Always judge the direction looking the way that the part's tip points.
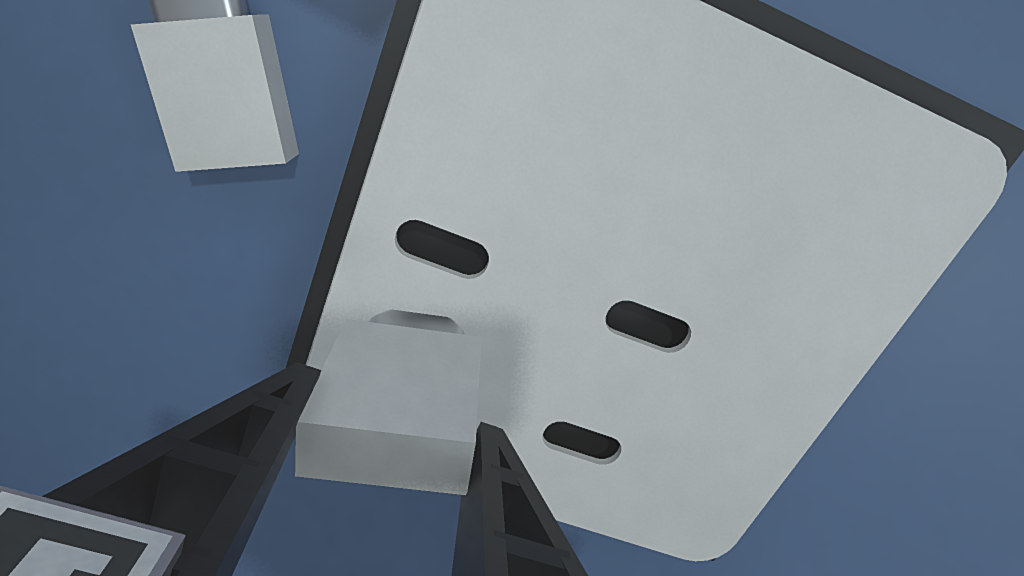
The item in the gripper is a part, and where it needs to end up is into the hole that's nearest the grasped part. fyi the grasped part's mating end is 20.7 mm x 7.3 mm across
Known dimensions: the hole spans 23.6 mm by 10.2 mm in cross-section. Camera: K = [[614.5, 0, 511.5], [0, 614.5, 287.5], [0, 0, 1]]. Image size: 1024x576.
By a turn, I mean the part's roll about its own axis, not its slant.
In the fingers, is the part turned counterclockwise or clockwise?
counterclockwise
